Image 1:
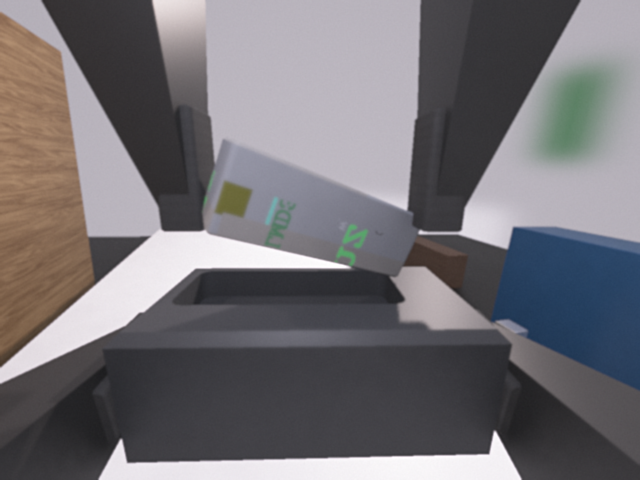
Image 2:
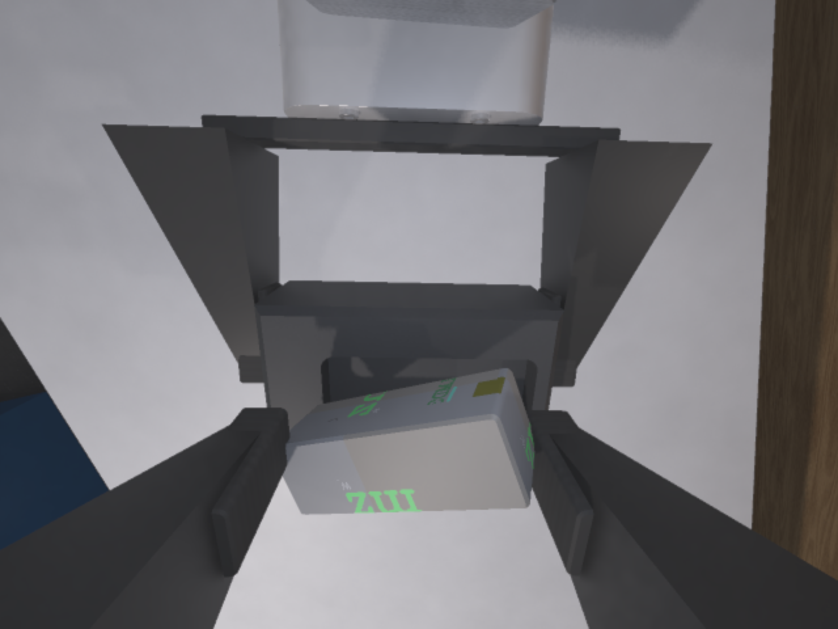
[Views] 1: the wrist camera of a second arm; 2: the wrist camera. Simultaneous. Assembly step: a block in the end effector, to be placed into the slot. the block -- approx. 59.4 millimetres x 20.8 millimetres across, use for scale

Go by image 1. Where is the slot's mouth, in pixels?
[292, 285]

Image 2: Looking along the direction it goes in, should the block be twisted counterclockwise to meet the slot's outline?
No.

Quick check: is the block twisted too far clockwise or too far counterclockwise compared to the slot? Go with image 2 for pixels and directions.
counterclockwise

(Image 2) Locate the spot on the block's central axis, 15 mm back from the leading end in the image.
[392, 458]

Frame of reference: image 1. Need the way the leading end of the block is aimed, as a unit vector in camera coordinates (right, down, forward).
[-0.37, 0.91, 0.21]

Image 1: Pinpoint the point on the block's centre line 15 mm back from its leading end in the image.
[325, 199]

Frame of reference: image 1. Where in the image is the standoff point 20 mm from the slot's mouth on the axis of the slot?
[291, 221]

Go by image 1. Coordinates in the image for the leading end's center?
[306, 246]

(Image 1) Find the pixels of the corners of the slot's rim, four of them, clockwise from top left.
[166, 305], [203, 271], [385, 270], [409, 303]

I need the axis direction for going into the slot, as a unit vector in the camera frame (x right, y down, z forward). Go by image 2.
[-0.02, -0.31, 0.95]

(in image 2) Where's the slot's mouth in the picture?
[429, 396]

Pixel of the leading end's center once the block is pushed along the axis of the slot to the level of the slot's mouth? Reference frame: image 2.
[414, 397]

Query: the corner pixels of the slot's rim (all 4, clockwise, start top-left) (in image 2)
[319, 356], [539, 359], [528, 432], [324, 430]

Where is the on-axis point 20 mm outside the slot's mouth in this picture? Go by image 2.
[432, 438]

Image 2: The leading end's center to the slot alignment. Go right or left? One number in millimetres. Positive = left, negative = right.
-4.4

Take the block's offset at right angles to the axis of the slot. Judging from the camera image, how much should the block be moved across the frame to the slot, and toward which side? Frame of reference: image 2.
4.4 mm toward the right

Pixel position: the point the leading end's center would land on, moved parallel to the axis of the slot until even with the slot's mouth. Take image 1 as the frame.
[307, 284]

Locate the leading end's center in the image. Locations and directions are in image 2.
[414, 421]

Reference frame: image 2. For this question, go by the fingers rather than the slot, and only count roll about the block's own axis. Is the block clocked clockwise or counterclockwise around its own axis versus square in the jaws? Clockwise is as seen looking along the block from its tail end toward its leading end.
counterclockwise

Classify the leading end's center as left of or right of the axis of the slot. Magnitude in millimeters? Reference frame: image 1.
4.4 mm right

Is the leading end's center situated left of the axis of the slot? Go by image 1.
no

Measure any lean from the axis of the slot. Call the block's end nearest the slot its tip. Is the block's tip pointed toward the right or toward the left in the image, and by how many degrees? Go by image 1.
Toward the left, 21°

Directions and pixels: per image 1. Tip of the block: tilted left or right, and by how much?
Left by 21°
